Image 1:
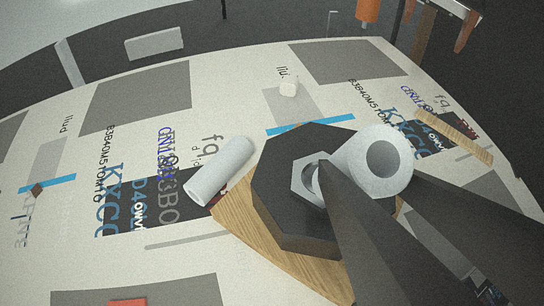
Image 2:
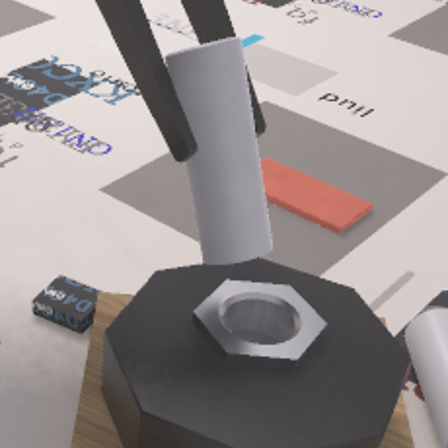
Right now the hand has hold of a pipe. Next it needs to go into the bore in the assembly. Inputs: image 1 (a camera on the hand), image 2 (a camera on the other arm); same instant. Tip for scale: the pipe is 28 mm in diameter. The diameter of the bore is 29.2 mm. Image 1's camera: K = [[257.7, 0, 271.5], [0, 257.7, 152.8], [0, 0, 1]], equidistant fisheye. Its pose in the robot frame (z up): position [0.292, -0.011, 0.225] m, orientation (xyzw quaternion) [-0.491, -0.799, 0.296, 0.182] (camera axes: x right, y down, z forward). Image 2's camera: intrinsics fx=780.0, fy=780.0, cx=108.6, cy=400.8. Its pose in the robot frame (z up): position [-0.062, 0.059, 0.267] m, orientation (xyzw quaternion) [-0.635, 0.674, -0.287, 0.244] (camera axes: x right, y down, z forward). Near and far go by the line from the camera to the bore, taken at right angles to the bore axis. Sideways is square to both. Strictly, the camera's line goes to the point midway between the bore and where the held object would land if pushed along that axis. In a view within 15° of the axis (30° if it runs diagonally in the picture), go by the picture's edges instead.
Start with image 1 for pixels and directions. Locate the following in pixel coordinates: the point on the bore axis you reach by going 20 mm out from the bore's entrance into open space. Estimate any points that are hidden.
(327, 160)

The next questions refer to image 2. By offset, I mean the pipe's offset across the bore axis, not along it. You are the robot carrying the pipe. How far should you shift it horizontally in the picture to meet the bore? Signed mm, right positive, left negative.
+14 mm

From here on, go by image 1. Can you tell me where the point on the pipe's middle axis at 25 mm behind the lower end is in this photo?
(343, 177)

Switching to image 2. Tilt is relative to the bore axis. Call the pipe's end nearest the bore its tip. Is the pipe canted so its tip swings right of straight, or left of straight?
Right

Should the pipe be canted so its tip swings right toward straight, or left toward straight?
Left

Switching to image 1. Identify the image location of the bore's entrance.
(322, 177)

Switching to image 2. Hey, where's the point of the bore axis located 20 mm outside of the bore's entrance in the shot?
(269, 277)

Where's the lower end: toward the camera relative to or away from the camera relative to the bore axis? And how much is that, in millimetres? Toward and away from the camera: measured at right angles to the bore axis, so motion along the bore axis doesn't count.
12 mm away

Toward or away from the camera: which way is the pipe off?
Away from the camera

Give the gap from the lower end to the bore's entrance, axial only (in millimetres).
20

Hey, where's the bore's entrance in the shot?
(260, 317)

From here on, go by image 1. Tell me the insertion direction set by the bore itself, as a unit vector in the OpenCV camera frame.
[0.00, 0.65, 0.76]

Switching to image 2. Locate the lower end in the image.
(237, 254)

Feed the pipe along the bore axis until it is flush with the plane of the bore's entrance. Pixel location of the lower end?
(230, 294)

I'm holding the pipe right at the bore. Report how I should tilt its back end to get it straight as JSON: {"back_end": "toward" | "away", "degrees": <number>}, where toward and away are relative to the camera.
{"back_end": "toward", "degrees": 20}

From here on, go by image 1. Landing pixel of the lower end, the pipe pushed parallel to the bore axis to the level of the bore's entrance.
(327, 197)

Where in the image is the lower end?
(332, 182)

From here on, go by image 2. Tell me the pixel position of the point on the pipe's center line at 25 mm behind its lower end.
(227, 191)
